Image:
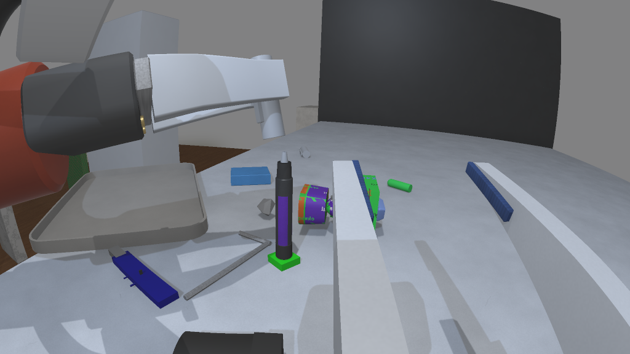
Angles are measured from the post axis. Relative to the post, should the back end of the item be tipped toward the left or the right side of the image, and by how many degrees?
Toward the right side, 11 degrees
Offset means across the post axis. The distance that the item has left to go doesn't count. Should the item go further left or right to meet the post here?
right
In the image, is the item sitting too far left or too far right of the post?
Left
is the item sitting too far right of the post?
no
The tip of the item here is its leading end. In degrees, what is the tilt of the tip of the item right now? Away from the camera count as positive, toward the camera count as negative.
-9°
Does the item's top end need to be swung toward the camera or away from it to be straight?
The top end needs to be swung toward the camera.
